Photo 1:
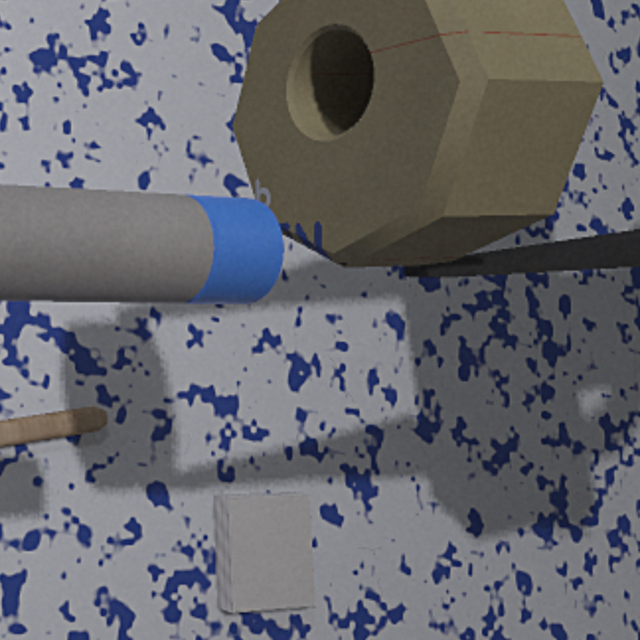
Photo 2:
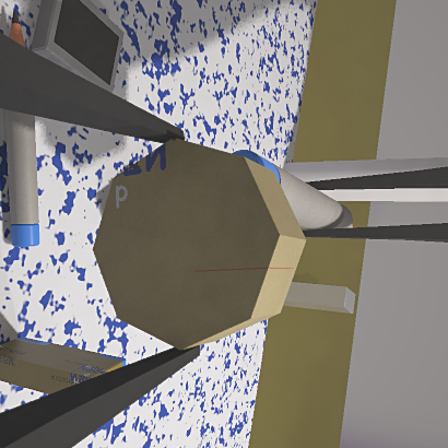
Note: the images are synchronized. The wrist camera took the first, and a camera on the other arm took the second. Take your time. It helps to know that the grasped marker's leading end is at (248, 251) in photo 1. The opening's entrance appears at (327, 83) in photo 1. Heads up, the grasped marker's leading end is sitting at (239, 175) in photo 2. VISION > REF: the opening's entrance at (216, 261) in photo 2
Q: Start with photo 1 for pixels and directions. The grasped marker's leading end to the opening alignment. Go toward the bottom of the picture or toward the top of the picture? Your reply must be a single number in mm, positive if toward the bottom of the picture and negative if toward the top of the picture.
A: -26
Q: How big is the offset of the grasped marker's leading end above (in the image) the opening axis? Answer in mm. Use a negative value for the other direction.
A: -26
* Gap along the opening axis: 16 mm
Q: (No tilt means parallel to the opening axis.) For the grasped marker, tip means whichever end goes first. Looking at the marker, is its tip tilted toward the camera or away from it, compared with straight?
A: away
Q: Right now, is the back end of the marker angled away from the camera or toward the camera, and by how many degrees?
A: Toward the camera, 3 degrees
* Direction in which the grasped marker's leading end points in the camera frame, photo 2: [-0.54, -0.07, -0.84]
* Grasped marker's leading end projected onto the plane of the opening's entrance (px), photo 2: (216, 166)
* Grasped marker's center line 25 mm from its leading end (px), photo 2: (270, 190)
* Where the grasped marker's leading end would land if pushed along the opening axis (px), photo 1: (336, 248)
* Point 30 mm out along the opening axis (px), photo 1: (163, 79)
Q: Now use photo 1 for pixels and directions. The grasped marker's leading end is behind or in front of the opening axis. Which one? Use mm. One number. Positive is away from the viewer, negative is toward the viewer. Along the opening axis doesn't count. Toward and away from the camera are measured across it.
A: -3
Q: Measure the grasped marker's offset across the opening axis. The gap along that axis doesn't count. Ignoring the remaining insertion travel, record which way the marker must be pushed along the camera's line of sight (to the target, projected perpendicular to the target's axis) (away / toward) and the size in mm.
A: Away, 3 mm
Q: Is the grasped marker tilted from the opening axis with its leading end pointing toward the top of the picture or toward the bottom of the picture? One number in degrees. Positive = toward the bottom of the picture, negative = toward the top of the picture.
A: 3
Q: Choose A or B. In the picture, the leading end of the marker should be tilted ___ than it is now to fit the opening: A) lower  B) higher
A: B
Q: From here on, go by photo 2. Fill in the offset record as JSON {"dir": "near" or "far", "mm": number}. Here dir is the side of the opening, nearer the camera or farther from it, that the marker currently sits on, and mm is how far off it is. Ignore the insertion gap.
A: {"dir": "far", "mm": 7}
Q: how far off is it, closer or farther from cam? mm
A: farther, 7 mm
